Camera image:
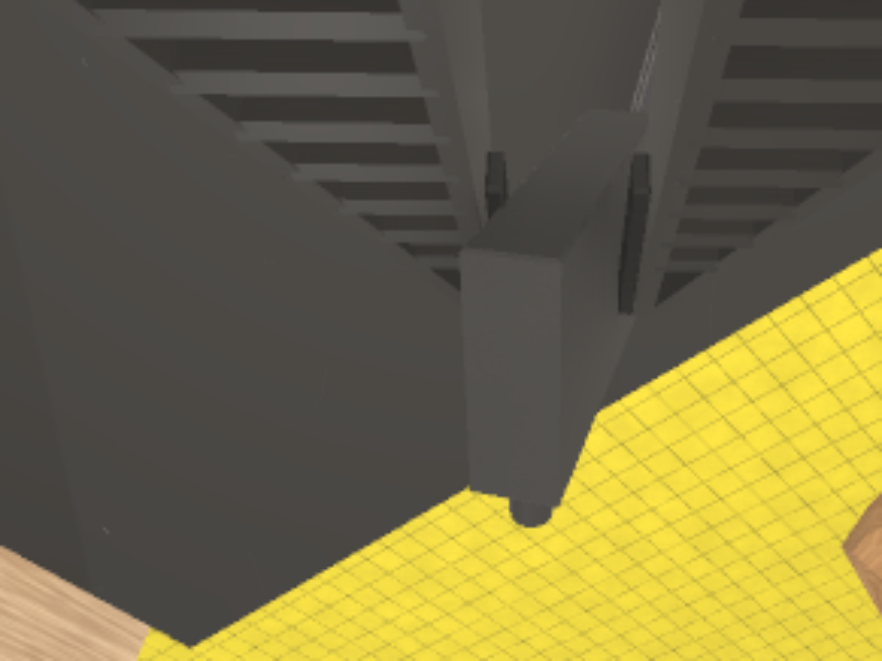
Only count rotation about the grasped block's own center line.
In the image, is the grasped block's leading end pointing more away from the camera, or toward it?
Away
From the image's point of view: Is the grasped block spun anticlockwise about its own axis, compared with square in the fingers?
No
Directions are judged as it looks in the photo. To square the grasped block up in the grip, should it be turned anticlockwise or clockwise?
Anticlockwise
